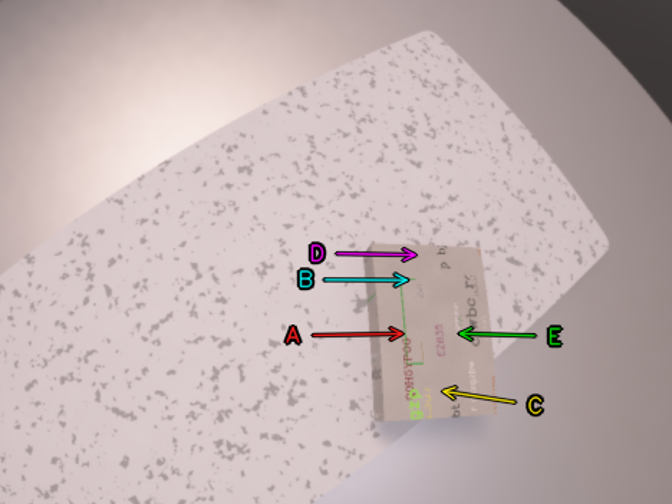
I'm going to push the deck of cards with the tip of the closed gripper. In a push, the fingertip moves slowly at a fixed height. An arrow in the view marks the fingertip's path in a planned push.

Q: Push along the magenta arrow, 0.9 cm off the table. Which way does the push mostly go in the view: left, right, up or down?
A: right

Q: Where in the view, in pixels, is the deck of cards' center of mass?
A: [431, 331]

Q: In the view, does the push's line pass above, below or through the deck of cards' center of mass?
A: Above it

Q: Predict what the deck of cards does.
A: It slides, and turns clockwise by about 25° (seen from above).
